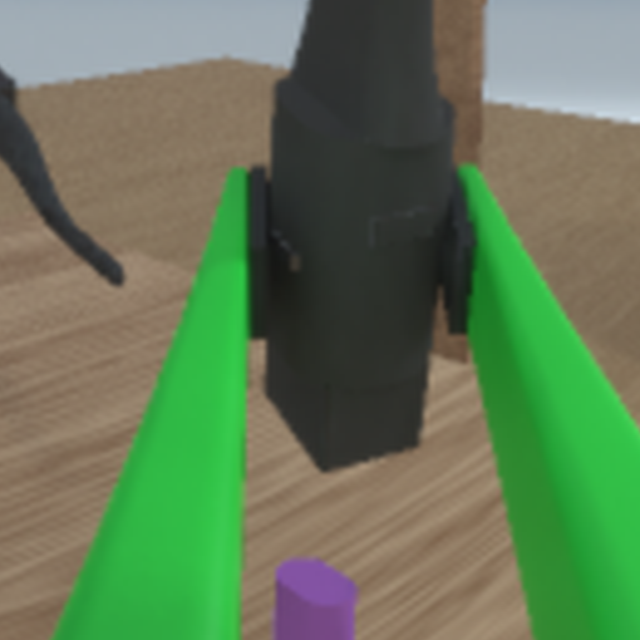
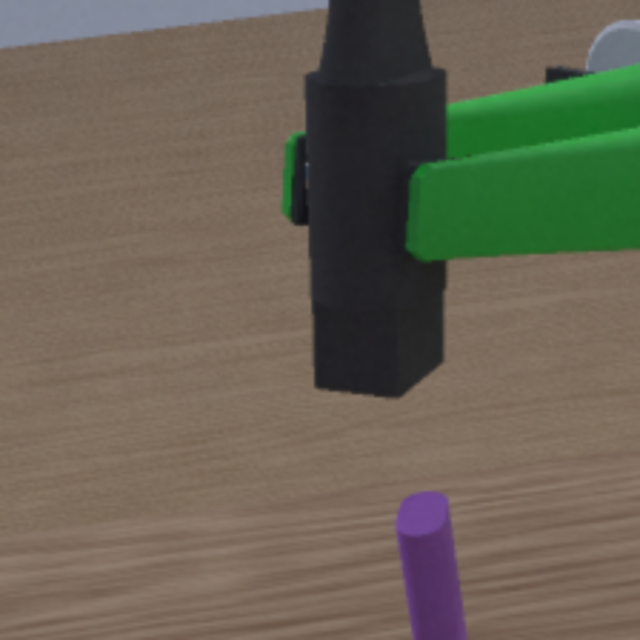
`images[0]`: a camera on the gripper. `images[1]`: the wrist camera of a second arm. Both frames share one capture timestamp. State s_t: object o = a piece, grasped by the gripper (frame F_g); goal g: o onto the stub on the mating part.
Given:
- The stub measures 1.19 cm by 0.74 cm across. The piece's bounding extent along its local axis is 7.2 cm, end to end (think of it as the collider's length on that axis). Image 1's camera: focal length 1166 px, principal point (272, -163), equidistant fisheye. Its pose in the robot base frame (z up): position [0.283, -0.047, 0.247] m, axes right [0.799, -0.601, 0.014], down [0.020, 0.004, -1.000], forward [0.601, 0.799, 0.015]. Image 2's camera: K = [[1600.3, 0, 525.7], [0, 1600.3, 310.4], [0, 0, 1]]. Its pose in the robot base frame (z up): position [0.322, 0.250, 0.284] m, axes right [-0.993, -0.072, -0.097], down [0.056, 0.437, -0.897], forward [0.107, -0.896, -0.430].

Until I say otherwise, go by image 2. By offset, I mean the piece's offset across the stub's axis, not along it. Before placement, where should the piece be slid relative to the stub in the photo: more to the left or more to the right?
It should be slid more to the right.
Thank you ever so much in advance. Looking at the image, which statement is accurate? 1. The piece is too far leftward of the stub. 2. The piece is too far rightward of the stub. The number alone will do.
1
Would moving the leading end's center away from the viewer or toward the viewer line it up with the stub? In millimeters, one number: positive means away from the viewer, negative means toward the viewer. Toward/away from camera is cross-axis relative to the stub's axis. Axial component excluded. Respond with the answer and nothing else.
-0.6
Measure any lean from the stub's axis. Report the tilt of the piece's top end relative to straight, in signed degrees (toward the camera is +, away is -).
-8°
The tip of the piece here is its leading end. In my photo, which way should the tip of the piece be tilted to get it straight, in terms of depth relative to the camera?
Away from the camera
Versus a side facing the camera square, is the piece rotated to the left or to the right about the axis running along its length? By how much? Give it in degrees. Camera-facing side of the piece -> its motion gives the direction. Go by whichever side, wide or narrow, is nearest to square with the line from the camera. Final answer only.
left, 24°
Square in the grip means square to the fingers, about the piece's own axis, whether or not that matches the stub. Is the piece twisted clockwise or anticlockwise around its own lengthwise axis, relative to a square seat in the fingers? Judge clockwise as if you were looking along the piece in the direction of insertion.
anticlockwise
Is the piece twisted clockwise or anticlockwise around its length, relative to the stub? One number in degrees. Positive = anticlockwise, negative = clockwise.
-14
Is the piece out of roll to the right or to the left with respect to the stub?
left
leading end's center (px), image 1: (339, 419)
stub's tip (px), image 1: (315, 580)
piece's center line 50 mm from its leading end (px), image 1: (367, 38)
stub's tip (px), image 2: (422, 513)
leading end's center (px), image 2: (380, 375)
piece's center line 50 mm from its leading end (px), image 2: (375, 20)
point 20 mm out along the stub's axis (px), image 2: (404, 395)
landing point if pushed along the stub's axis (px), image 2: (402, 514)
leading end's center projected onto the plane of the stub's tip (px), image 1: (333, 572)
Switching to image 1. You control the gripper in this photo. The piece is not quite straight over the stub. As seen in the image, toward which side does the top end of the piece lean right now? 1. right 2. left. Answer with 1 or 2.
1
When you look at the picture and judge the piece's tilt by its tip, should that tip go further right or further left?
The tip should go further right.
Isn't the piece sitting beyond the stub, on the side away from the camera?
Yes
